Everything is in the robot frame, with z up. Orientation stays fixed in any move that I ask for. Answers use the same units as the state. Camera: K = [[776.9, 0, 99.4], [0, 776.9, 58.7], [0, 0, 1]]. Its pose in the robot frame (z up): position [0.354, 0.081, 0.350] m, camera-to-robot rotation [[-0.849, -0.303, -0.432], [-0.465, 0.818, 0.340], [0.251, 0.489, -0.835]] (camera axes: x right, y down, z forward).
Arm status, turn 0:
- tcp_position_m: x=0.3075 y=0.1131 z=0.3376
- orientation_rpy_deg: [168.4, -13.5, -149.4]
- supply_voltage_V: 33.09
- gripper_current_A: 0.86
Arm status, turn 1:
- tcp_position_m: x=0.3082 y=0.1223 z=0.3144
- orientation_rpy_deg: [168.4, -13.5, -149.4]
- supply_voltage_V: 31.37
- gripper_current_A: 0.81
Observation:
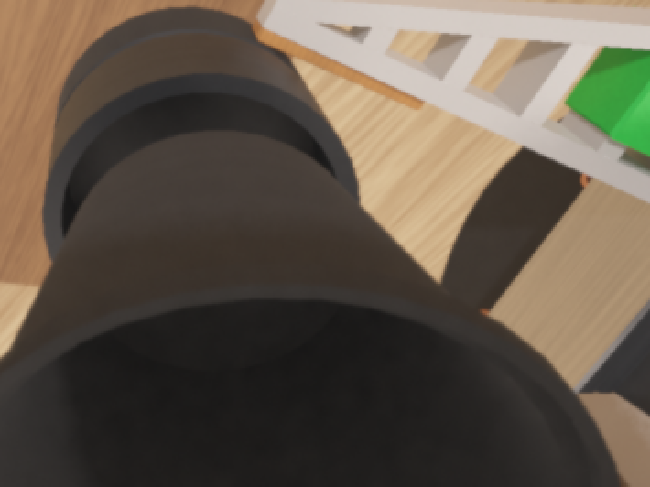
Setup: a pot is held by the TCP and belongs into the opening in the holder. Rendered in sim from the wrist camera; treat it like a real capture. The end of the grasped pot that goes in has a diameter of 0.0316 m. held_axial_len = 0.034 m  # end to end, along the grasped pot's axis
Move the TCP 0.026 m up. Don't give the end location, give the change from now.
x=0.0000 y=0.0000 z=0.0260
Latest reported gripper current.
0.81 A
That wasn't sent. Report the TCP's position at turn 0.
x=0.3075 y=0.1131 z=0.3376
